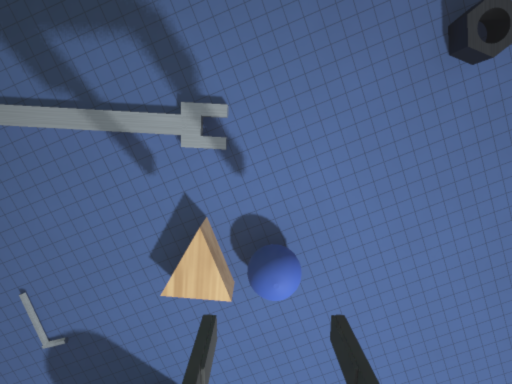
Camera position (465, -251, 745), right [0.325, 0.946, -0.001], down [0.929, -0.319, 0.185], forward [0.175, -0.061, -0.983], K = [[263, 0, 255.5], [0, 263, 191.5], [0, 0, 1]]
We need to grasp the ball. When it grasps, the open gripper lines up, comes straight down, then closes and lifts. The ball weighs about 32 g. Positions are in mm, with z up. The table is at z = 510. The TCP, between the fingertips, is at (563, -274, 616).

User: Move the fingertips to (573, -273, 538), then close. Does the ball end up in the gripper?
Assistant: Yes

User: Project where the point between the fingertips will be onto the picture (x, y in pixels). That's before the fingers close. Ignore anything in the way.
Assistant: (272, 273)
